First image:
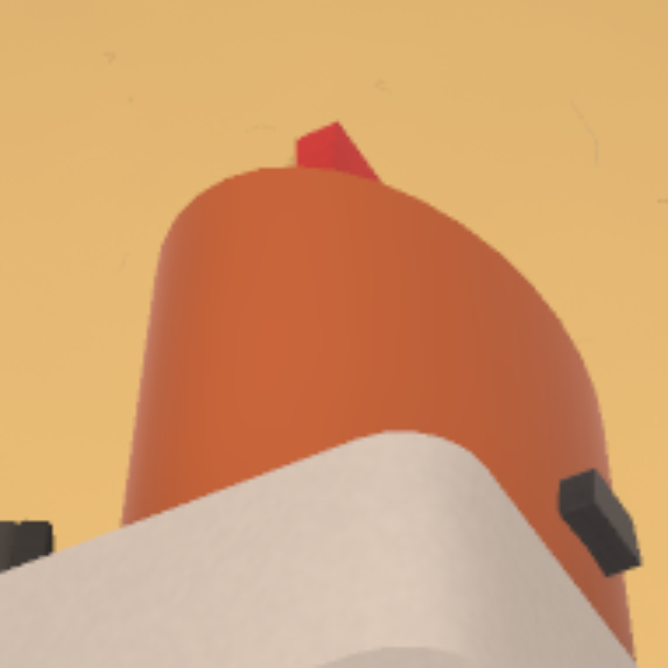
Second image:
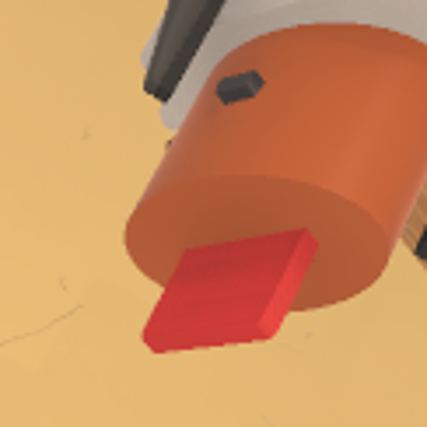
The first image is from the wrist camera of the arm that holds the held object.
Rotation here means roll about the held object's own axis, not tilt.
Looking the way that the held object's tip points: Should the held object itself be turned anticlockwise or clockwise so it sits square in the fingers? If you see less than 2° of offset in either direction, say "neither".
clockwise
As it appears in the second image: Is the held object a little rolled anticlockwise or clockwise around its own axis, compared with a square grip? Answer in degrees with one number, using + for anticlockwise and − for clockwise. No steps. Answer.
-30
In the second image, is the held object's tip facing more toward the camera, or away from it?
toward
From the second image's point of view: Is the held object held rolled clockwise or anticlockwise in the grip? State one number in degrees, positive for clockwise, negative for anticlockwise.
30
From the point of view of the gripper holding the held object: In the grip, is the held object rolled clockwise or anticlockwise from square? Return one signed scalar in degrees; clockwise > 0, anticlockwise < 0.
-30
